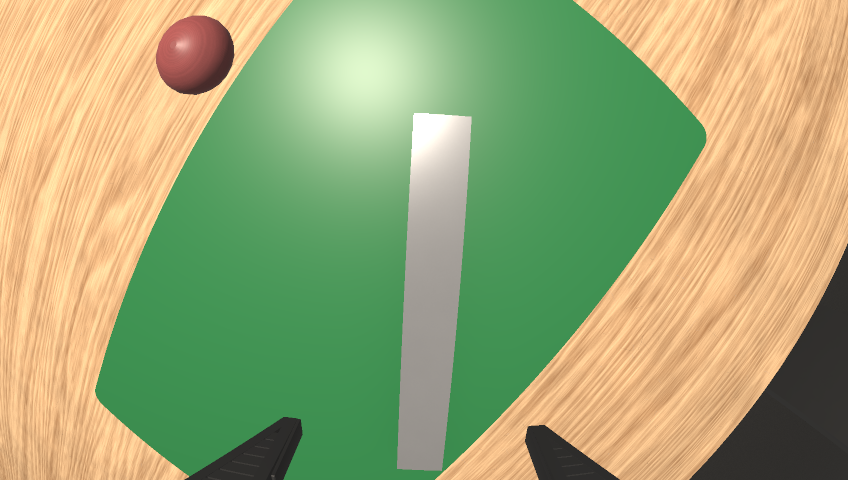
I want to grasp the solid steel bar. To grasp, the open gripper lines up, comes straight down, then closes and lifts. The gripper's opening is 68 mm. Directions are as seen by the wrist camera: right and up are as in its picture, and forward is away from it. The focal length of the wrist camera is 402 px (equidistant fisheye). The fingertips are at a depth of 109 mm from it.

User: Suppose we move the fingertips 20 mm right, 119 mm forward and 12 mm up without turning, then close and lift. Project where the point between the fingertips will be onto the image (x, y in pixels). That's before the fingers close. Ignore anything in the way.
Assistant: (454, 319)

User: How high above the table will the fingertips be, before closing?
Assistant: 12 mm

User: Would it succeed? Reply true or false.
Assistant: true

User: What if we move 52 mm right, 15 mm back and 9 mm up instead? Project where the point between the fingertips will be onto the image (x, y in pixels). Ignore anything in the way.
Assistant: (604, 418)

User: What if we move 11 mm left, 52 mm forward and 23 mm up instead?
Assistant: (388, 324)

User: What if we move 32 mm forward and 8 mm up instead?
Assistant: (415, 375)
